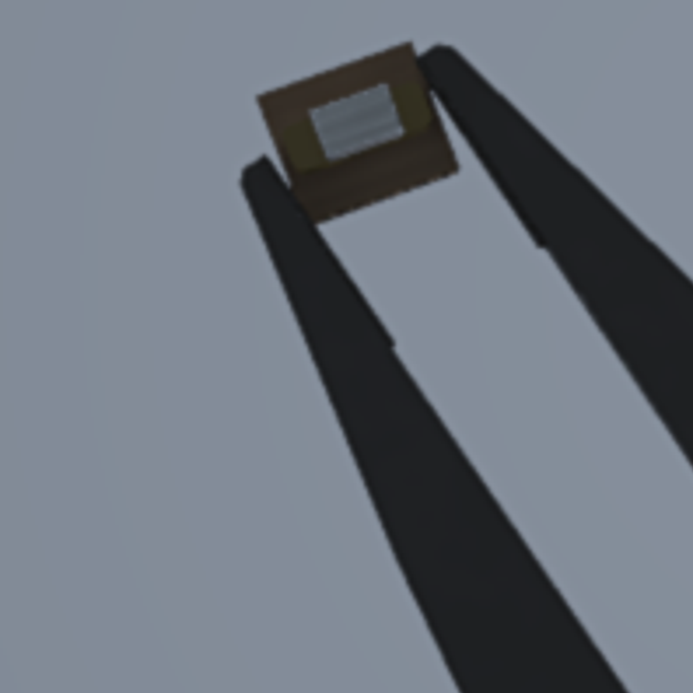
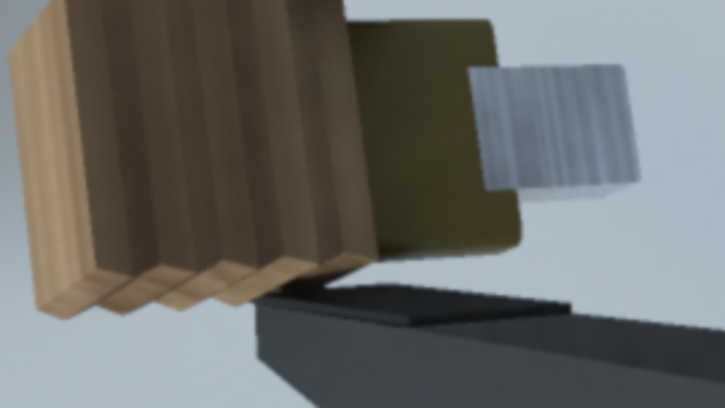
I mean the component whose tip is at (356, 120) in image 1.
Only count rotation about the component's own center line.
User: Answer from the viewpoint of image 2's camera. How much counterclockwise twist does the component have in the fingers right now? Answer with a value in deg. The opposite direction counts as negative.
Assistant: 13.0
